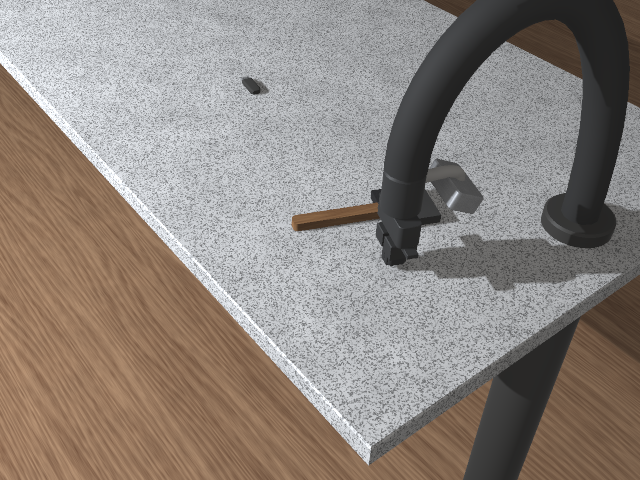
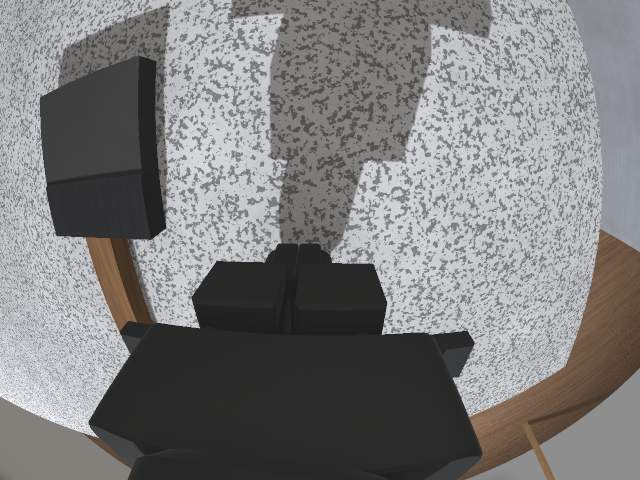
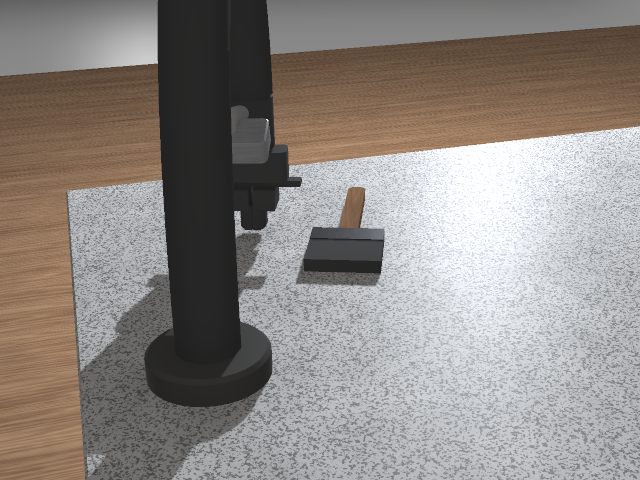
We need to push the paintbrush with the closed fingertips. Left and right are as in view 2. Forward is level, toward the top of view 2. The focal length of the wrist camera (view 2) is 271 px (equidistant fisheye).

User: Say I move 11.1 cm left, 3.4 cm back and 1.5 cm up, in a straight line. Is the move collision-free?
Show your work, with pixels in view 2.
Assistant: Path of the gripper's tip: [299, 273] to [97, 334]
Height above the table: 0.7 cm to 2.2 cm
Nothing is in the way.
Answer: Yes
